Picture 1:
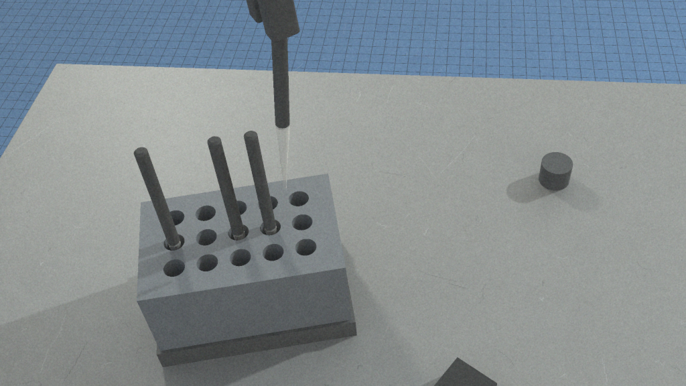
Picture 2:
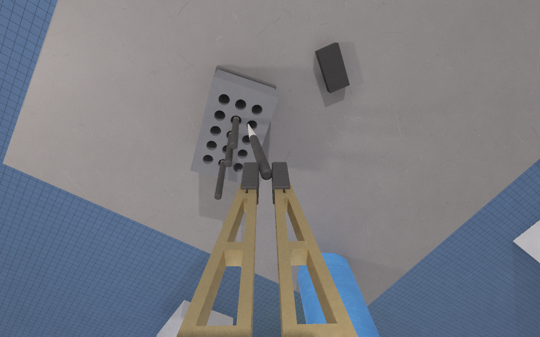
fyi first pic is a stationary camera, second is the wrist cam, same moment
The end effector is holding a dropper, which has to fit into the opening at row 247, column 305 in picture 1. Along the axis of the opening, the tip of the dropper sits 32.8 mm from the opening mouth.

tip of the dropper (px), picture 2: (248, 124)
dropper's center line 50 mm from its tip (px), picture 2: (255, 144)
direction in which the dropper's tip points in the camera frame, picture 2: [-0.16, -0.39, 0.91]
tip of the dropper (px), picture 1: (284, 187)
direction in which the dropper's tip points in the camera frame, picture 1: [-0.03, 0.64, 0.77]
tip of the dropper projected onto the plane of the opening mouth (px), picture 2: (247, 112)
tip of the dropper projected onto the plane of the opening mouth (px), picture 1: (293, 237)
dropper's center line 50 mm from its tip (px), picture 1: (281, 100)
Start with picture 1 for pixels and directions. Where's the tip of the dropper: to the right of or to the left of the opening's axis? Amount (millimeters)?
left, 4.4 mm
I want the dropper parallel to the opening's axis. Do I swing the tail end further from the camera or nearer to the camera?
further
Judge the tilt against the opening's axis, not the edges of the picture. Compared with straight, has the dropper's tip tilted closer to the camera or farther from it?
Farther from the camera.
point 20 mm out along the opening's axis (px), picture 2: (257, 116)
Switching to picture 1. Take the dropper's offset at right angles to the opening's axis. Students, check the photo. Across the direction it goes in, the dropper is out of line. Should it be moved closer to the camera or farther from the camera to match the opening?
Closer
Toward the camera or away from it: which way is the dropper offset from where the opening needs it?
Away
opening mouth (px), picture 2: (256, 110)
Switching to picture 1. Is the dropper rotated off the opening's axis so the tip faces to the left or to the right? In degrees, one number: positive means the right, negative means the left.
-5.3
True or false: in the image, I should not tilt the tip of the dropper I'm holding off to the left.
True
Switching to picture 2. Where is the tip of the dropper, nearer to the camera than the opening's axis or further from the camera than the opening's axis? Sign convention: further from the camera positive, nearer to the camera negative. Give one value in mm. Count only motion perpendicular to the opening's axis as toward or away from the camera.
+1.8
